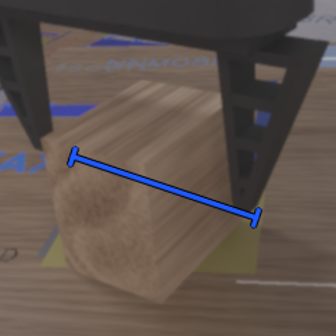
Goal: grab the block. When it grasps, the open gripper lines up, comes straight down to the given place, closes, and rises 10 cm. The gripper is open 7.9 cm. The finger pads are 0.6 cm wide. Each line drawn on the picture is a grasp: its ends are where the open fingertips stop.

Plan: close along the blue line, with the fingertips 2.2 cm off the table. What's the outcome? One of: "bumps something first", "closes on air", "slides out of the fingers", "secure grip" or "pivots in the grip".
secure grip
